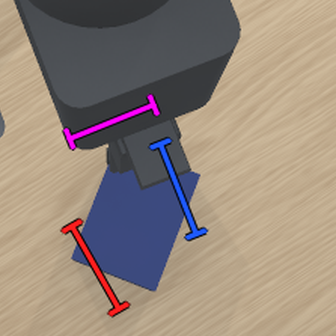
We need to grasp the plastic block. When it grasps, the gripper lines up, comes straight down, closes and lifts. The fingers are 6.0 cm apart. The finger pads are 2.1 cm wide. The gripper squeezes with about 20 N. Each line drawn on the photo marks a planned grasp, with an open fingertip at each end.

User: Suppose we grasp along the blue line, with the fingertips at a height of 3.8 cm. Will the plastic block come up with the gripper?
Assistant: No.
